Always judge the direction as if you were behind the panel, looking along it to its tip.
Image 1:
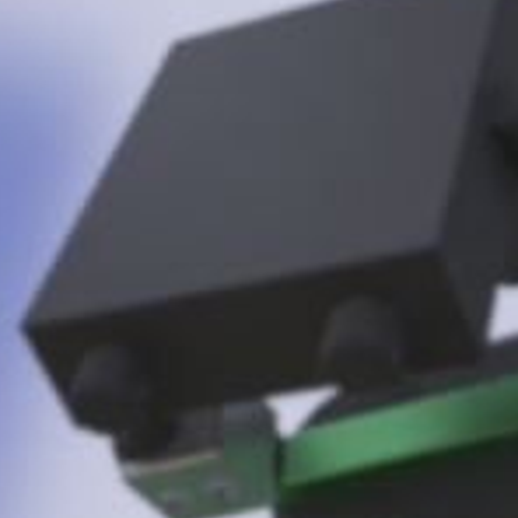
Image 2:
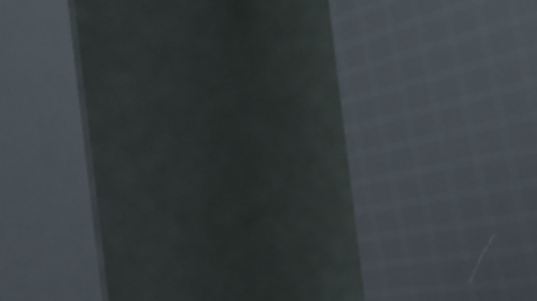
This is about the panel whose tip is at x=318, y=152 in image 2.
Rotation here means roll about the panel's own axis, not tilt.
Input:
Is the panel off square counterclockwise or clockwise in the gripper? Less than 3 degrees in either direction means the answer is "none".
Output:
Counterclockwise

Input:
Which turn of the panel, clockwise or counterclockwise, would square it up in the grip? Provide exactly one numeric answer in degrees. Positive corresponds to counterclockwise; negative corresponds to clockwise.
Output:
-5
